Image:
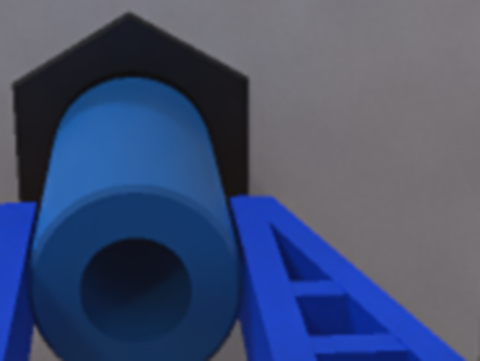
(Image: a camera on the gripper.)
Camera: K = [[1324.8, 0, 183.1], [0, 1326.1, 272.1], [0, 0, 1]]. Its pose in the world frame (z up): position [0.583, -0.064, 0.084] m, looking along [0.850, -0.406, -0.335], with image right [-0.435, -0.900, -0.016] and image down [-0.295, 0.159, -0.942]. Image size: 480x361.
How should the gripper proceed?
It's lined up and straight, so slide it straight in.

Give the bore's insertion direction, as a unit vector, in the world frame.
[0.92, -0.40, 0.00]

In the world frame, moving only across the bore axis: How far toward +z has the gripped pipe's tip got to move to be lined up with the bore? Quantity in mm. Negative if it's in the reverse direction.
0.1

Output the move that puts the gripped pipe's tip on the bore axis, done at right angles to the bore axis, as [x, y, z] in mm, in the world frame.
[0.0, -0.1, 0.1]
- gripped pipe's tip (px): x=132, y=156
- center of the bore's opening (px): x=132, y=149
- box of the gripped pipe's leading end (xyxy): [54, 78, 210, 230]

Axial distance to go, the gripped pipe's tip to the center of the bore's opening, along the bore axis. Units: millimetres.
Unclear when looking along the axis: about 0 to 14 mm. A side view would settle it.
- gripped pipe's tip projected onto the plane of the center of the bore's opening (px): x=132, y=149
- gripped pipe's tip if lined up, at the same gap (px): x=133, y=155
